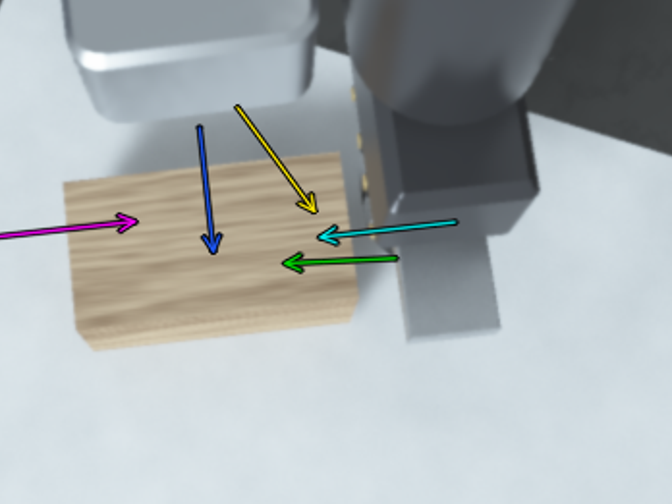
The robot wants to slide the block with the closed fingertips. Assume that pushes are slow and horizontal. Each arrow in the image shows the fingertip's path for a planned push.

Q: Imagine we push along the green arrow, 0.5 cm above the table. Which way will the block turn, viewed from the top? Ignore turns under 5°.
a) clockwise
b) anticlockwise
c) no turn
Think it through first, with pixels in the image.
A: The push goes from (396, 258) to (285, 263).
In the image, it goes mostly left.
The center of mass is at (212, 255). Projected to the push's height, it's at (213, 265).
The push's line passes through the center of mass.
Pushing left, through the center of mass, slides it with almost no turn.
Answer: c
